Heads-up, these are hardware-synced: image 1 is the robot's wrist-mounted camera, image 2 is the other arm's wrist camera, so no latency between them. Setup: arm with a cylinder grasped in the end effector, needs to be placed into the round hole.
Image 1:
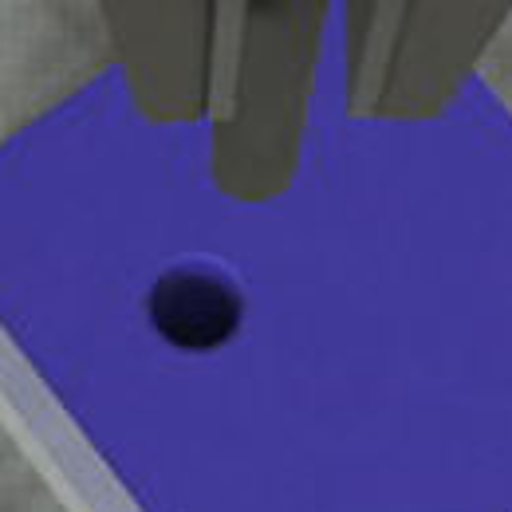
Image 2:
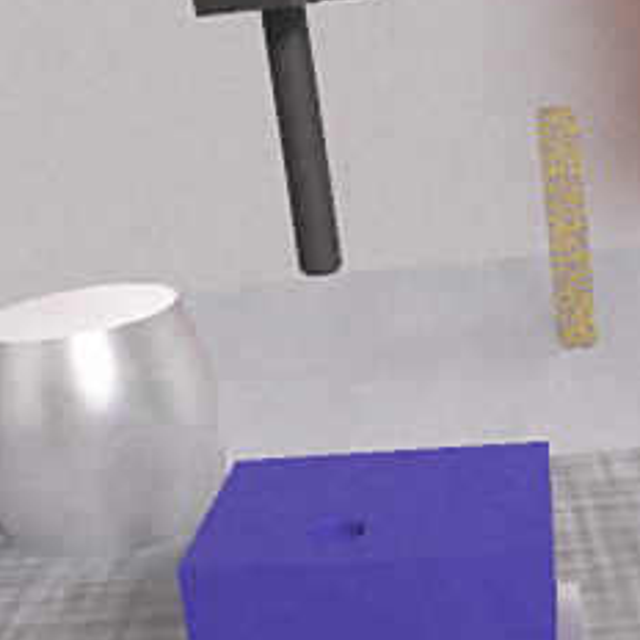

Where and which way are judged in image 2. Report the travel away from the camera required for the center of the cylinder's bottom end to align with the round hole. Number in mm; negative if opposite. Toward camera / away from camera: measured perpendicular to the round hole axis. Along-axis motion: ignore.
-2

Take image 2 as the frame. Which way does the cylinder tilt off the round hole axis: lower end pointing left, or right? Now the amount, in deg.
0.0°
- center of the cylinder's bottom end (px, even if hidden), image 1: (250, 164)
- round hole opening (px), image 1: (196, 302)
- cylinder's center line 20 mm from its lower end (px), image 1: (263, 75)
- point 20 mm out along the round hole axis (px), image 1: (201, 244)
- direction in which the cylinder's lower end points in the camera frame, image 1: [-0.01, 0.26, 0.97]
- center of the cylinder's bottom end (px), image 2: (321, 272)
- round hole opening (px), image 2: (336, 529)
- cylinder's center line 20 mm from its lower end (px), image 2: (304, 151)
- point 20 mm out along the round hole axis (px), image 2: (323, 418)
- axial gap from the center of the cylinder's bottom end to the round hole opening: 44 mm
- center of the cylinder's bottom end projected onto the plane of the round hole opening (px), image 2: (352, 523)
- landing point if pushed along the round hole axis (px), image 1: (229, 307)
